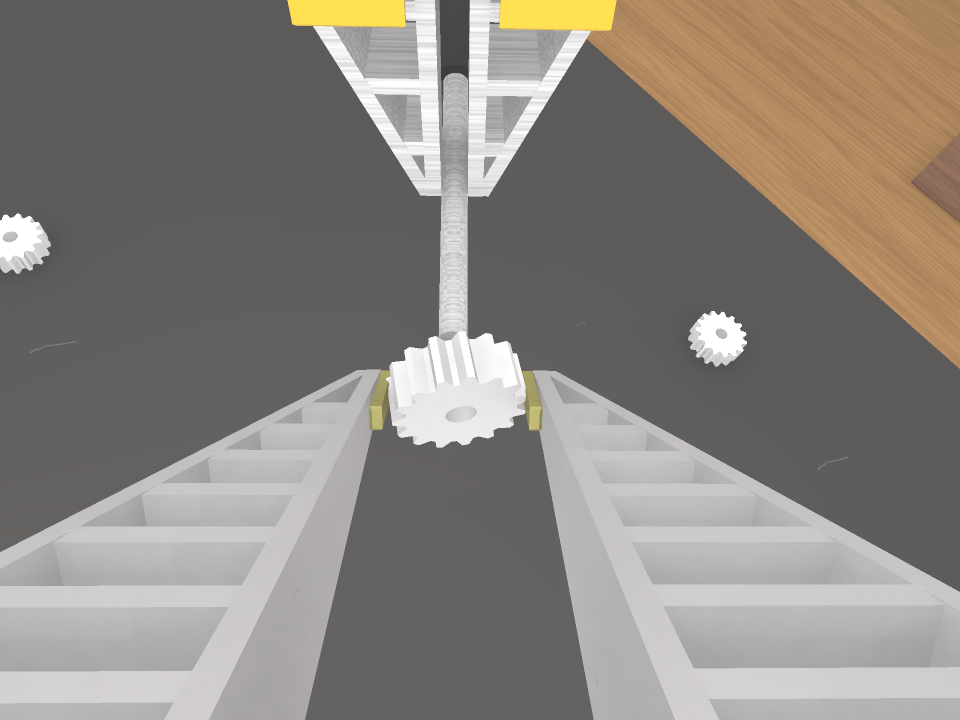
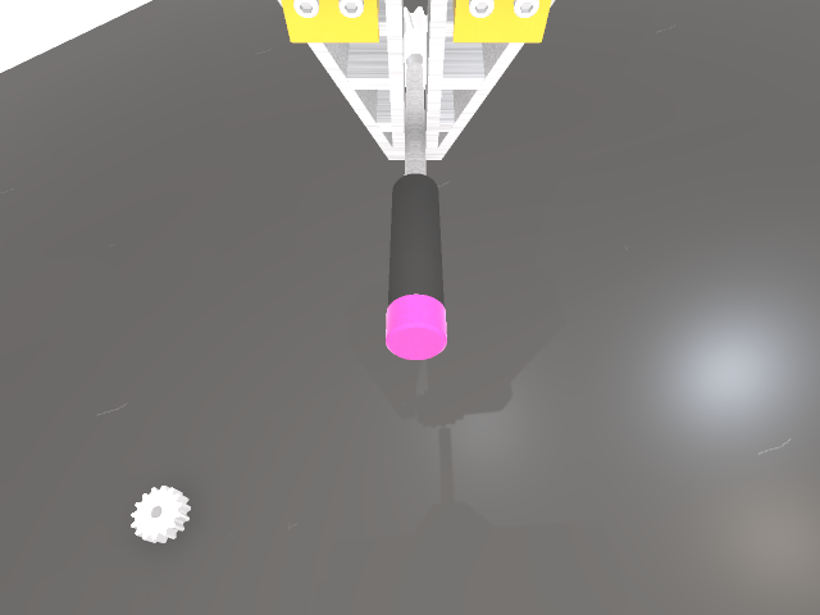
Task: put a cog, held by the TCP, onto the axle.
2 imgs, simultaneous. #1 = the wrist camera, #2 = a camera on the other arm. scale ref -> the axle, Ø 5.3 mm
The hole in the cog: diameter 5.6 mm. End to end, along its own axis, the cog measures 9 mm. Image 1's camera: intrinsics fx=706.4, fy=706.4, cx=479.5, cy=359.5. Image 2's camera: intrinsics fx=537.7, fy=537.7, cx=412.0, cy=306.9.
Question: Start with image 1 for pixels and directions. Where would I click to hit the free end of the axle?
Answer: (453,337)

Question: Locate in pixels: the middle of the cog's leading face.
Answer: (452,371)

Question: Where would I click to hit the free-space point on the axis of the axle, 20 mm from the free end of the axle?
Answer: (451,442)

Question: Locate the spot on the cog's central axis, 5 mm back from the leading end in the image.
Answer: (457,394)

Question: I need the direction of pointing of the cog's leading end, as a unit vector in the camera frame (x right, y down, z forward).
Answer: [-0.19, -0.82, 0.54]

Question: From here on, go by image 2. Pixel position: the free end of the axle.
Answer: (414,70)

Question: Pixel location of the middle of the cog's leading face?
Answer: (414,60)

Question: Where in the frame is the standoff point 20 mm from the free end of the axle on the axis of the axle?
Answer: (414,41)

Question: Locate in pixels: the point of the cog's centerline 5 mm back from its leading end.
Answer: (411,50)

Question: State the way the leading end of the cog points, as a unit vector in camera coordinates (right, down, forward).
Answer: [0.18, 0.87, -0.46]

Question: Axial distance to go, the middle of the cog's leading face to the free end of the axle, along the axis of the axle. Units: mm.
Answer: 6.7 mm

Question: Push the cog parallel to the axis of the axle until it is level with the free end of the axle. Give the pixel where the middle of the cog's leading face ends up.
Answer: (414,71)

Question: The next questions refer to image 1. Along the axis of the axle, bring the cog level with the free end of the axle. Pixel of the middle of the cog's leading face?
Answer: (453,337)

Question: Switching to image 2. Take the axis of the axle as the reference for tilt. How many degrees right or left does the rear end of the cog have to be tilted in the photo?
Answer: 10° right.

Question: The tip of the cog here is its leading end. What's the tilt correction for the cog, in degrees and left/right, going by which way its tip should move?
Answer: 10° left

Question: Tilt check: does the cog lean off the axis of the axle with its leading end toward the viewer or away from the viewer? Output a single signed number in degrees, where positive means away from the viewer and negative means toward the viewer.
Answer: 13

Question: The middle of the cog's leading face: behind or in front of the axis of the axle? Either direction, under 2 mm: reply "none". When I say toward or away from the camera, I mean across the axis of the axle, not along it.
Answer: none

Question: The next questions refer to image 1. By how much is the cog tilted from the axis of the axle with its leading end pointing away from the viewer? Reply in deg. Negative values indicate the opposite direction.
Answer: 13

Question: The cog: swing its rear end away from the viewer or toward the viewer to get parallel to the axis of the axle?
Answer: Away
